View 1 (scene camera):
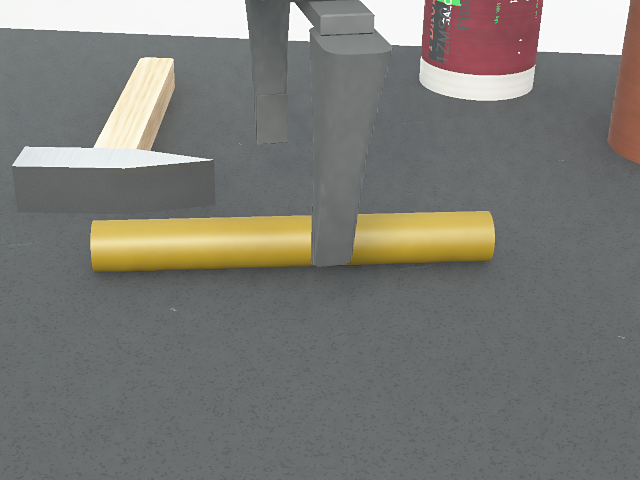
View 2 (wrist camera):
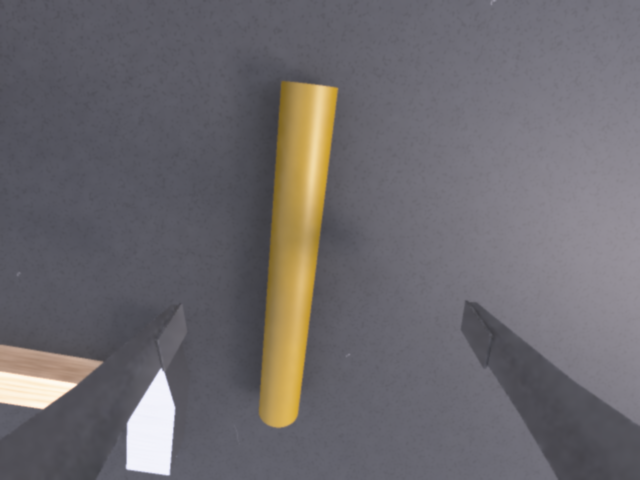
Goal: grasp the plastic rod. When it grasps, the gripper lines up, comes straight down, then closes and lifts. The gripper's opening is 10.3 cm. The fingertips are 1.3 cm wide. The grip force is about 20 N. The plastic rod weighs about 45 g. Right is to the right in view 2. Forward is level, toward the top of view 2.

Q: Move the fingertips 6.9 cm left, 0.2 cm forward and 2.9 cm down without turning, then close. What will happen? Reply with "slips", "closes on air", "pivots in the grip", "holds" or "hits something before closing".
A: hits something before closing

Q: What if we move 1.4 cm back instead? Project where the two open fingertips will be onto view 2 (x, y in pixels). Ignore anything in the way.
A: [190, 348] and [457, 346]

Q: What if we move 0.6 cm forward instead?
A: [181, 303] and [464, 301]

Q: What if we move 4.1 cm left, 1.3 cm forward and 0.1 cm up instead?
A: [64, 289] and [354, 287]

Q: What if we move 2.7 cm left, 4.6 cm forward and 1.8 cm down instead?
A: [113, 185] and [390, 182]

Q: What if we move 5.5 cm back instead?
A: [203, 426] and [443, 424]

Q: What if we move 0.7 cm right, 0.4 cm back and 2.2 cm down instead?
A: [220, 296] and [459, 294]
